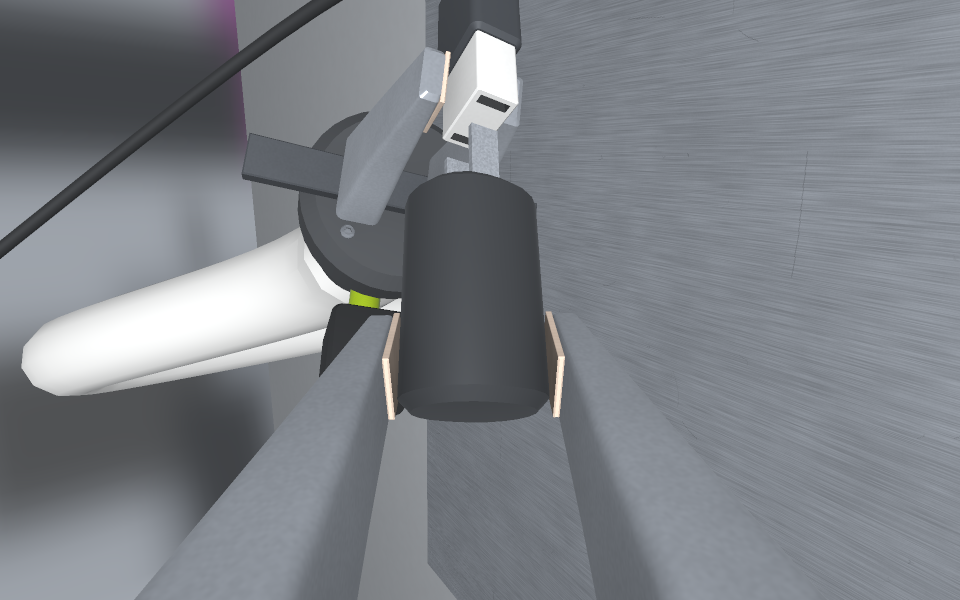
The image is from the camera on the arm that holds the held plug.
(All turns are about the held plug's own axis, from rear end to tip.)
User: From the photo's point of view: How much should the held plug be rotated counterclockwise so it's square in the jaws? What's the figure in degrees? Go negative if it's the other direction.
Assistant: 27
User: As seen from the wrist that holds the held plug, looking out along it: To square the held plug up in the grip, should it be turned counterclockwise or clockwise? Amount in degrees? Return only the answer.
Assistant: Counterclockwise, 27°
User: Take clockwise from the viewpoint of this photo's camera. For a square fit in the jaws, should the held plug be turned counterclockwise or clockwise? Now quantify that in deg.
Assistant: Counterclockwise, 27°
